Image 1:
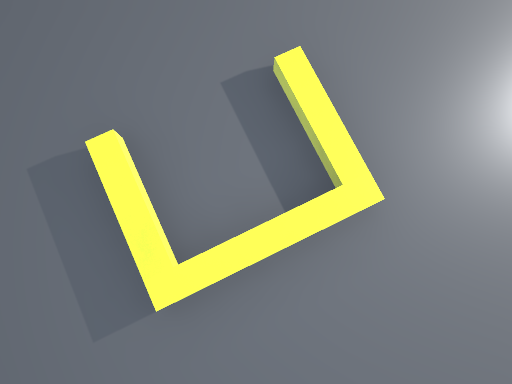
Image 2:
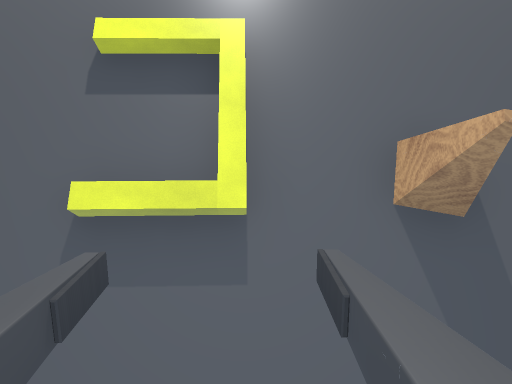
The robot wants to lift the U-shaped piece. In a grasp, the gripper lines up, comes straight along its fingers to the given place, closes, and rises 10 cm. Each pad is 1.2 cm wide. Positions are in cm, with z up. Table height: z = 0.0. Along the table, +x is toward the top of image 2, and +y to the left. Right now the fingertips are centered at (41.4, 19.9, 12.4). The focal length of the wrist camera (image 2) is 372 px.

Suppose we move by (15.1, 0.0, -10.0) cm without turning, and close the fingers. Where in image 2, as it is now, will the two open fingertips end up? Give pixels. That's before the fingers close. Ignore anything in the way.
(182, 76) and (282, 76)

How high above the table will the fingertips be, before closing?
2.4 cm

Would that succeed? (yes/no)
no

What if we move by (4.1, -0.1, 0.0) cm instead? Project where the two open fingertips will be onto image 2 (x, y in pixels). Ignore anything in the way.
(123, 161) and (313, 160)
